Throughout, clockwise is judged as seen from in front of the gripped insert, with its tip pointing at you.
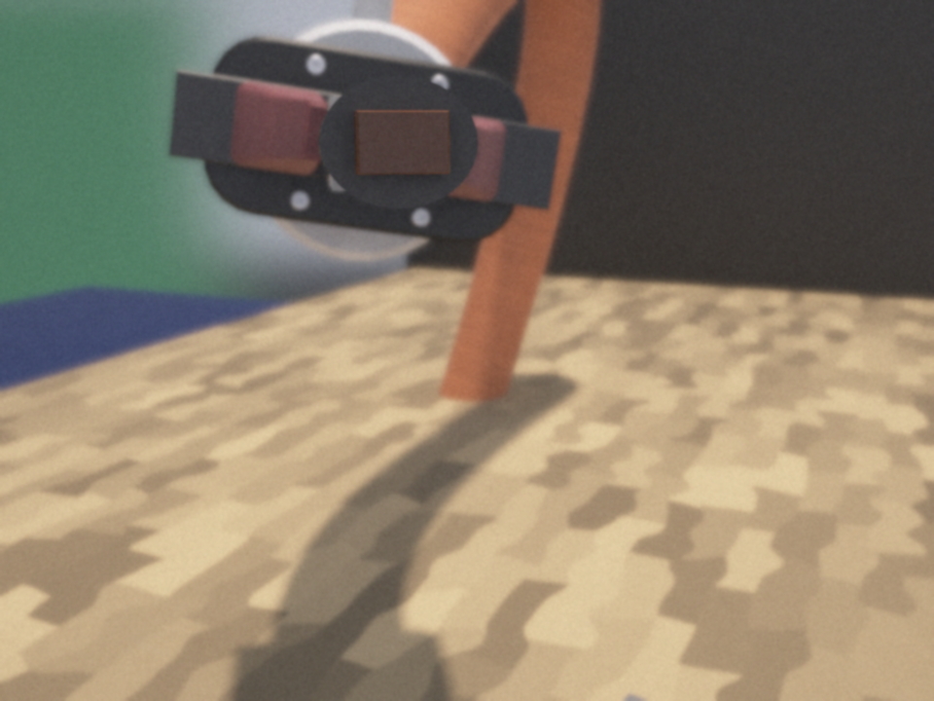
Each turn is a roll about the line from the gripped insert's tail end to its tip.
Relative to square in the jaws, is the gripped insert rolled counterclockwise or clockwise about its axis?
counterclockwise
